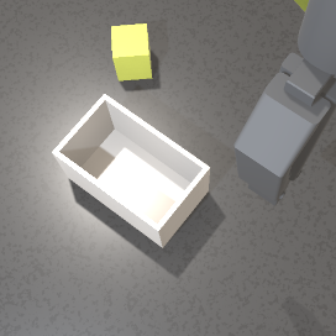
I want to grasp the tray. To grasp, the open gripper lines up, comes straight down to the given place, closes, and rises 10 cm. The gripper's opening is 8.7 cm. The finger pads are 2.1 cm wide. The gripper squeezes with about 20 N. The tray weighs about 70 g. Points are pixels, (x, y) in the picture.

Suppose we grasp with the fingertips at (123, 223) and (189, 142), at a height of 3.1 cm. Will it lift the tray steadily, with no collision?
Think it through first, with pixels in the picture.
Way in: clear.
The fingers overlap it by 1.6 cm from their tips.
Width at the pads: 6.4 cm
Once gripped, the pads press on it head-on.
Weight: about 70 g
Center of mass: (135, 175), 2.3 cm horizontally from the middle of where it's gripped
The pads can hold that.
Answer: Yes.
